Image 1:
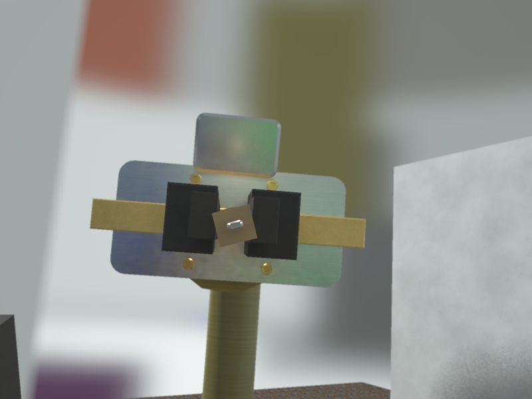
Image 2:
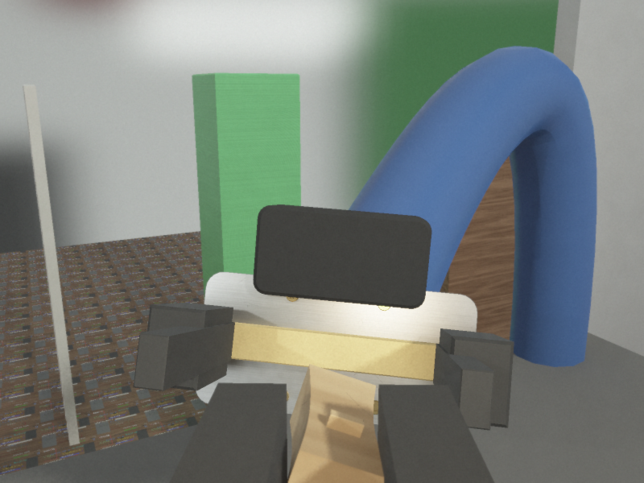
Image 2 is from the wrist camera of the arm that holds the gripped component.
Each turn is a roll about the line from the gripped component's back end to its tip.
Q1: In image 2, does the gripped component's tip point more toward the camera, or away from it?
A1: away

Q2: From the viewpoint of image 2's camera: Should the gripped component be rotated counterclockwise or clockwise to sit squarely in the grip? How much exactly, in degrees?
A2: counterclockwise, 18 degrees

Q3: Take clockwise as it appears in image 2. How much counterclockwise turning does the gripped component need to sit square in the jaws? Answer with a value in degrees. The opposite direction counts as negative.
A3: 18

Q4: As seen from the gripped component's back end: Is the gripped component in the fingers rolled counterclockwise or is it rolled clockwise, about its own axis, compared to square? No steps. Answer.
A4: clockwise
